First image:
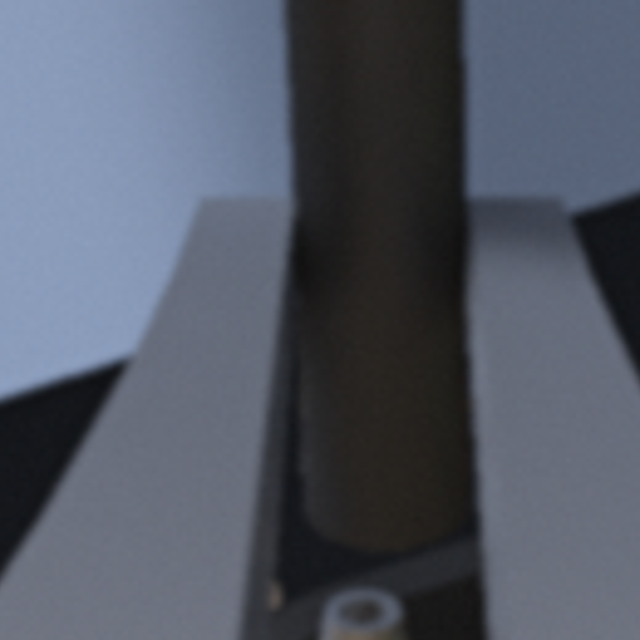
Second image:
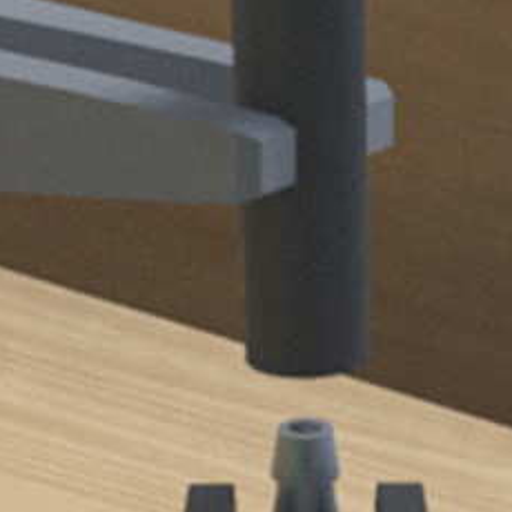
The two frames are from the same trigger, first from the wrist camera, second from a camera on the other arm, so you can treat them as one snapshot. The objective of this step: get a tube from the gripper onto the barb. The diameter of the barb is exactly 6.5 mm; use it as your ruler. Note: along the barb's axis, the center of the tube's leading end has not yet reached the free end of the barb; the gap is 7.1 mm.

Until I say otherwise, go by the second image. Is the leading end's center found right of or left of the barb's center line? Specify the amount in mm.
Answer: right, 0.2 mm
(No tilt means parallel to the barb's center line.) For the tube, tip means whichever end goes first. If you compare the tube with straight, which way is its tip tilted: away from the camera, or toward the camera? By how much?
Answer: Toward the camera, 2 degrees
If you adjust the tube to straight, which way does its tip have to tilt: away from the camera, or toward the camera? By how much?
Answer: Away from the camera, 2 degrees
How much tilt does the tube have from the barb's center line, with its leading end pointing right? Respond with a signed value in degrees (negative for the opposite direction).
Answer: 1
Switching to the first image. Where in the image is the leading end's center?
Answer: (387, 508)
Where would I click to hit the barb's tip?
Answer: (362, 611)
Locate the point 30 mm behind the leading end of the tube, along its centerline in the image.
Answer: (376, 88)
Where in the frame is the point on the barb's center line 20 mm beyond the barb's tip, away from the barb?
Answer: (359, 344)
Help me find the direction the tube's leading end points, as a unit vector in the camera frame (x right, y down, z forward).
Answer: [0.02, 0.90, 0.44]
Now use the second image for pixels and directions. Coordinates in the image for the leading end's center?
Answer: (307, 360)
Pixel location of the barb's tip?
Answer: (305, 427)
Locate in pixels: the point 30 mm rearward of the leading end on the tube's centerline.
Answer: (298, 4)
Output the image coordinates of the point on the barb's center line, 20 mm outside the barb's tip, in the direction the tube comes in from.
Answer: (303, 209)
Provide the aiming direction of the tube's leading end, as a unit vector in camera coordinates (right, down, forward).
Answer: [0.03, 0.92, 0.38]
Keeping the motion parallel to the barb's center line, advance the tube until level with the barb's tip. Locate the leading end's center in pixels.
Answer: (307, 436)
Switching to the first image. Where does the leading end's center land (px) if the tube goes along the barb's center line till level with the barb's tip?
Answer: (388, 599)
